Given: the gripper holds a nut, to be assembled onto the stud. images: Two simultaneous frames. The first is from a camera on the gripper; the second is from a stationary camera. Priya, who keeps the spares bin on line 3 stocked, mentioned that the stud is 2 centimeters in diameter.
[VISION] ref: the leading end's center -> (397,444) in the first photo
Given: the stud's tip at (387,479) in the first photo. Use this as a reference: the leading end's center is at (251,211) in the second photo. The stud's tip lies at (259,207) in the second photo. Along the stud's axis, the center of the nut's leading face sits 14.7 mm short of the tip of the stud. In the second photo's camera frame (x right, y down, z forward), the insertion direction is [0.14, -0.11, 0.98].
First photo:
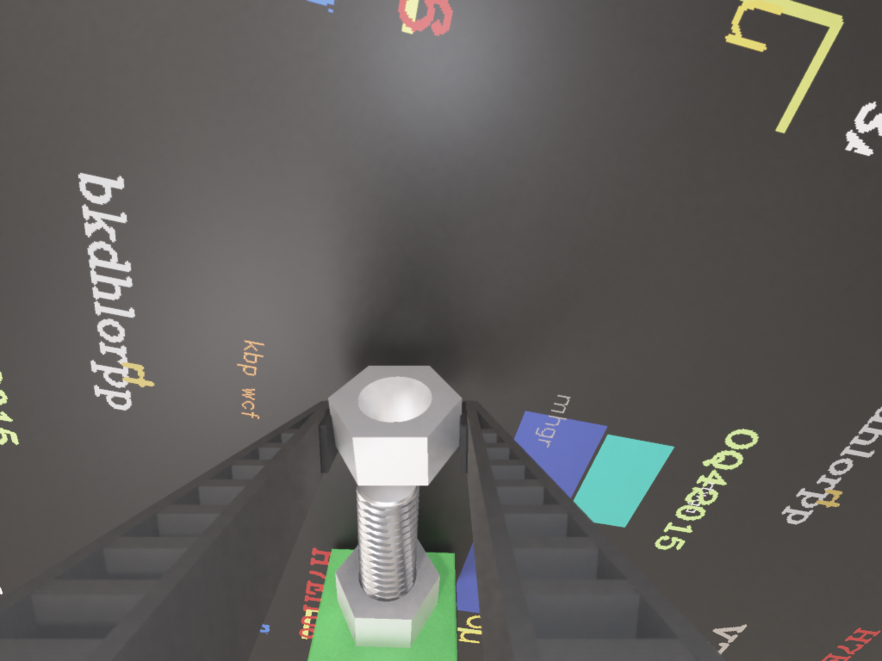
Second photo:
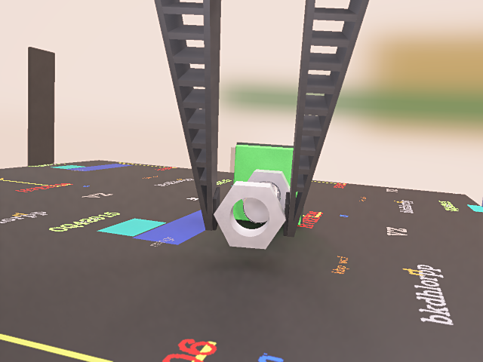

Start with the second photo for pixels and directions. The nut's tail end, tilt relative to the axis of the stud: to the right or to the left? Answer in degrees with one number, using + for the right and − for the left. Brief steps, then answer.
Leading end at (251,211)
10 mm back along its center line: (250,214)
If it were straight, that would be at (249,214)
The difference has a component of 1.0 px to the right
At about 1.89 px/mm, that's 1.0 / 1.89 = 0.5 mm
Its tail end leans asin(0.5 / 10) = 3° that way, so its leading end points to the left
Final answer: 3

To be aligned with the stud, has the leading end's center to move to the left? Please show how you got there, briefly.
Leading end at (251,211), stud at (259,207)
Gap along the axis ≈ 14.7 mm
Pushed straight on, it lands at (254,206)
Its miss has a component of 4.9 px to the left
Scale that way ≈ 1.72 px/mm
Offset = 4.9 / 1.72 = 2.8 mm
Final answer: No
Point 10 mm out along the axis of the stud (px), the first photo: (387,455)
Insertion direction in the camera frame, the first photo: [-0.05, 0.87, 0.49]
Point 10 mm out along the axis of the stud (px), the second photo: (257,210)
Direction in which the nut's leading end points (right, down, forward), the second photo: [0.08, -0.11, 0.99]
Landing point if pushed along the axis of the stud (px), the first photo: (397,480)

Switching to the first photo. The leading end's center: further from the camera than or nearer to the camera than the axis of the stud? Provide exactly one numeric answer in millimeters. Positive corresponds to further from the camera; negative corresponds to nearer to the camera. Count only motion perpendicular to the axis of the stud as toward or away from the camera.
-0.4
